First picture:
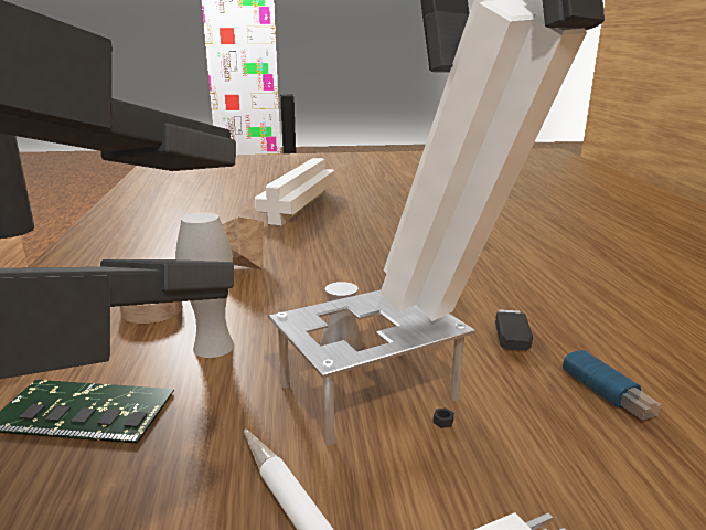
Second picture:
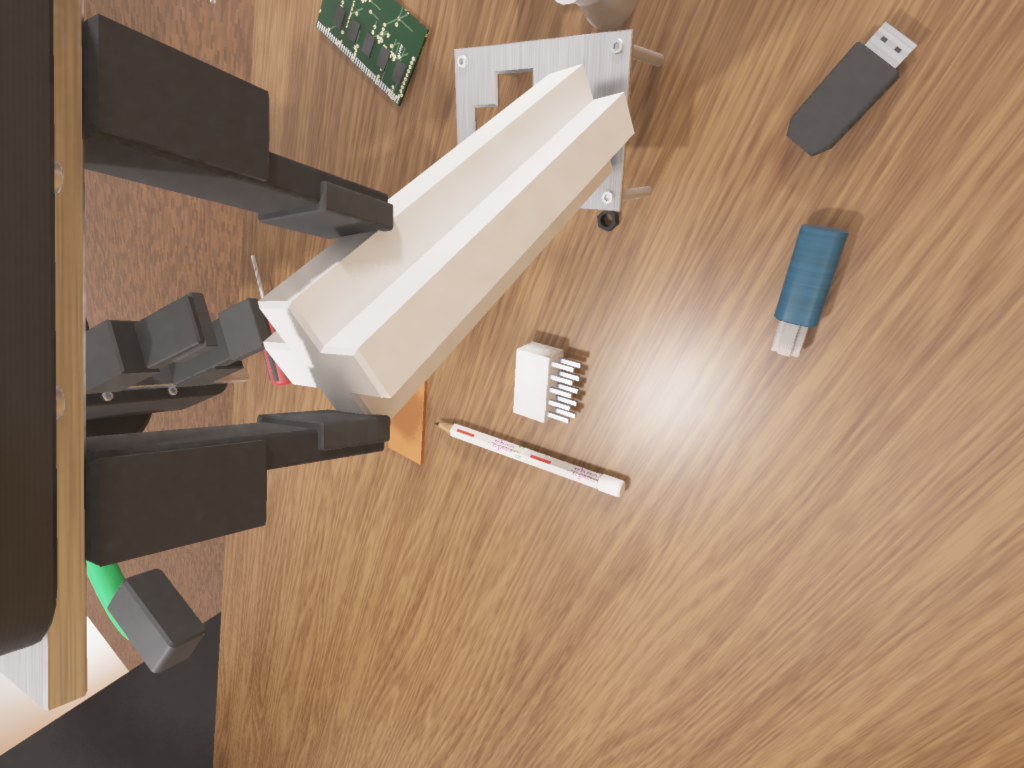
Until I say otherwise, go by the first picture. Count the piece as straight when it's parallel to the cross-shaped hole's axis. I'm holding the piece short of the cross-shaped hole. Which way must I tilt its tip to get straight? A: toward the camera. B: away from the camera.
A
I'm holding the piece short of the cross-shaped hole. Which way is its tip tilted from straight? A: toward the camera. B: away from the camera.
B
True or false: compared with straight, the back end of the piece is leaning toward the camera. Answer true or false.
true
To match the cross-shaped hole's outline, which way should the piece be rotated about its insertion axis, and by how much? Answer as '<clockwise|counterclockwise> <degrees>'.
clockwise 10
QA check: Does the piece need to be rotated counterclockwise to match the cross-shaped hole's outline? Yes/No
No
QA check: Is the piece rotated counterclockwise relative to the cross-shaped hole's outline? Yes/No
Yes
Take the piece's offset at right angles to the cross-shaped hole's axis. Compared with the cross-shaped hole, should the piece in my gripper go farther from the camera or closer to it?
It should go closer to the camera.
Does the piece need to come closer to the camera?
Yes.
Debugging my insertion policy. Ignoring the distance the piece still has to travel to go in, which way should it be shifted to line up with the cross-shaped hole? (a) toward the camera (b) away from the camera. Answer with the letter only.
a
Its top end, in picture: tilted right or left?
right
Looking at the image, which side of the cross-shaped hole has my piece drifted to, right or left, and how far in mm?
Right, 34 mm
